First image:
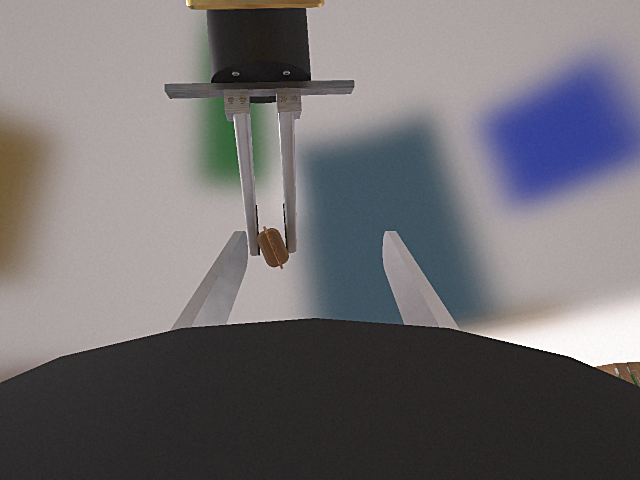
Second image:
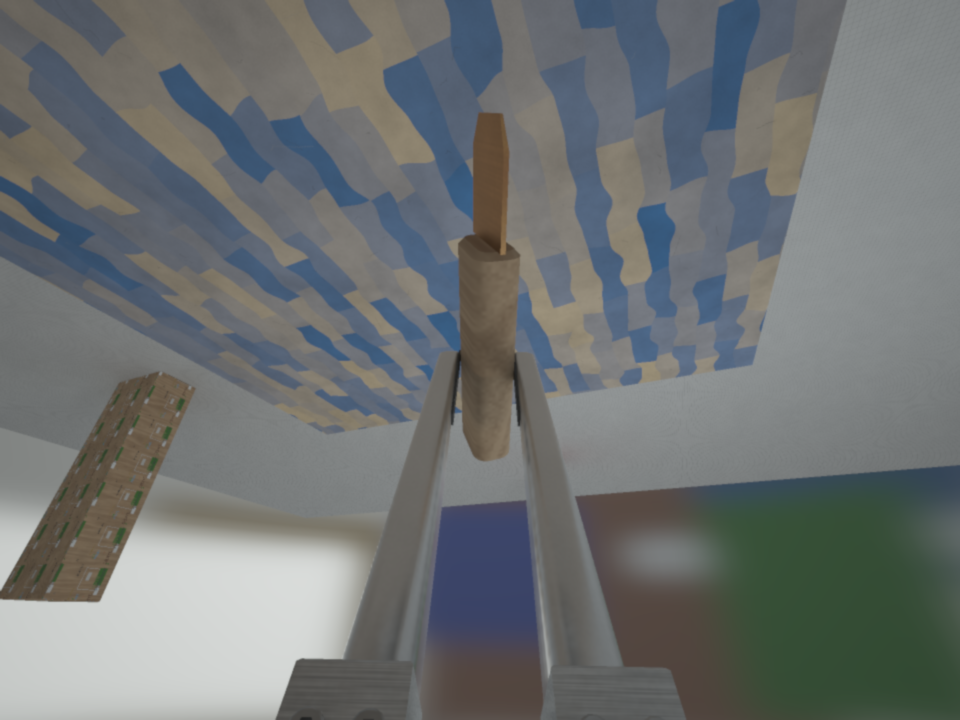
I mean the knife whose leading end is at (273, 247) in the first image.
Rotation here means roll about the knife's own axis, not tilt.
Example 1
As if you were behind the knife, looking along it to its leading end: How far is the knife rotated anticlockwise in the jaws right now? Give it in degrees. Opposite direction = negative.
-19

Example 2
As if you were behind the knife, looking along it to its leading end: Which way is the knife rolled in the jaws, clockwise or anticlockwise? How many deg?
19° clockwise

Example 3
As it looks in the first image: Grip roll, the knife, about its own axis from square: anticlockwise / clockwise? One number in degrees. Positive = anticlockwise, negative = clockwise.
+19

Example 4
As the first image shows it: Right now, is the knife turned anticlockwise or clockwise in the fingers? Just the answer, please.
anticlockwise
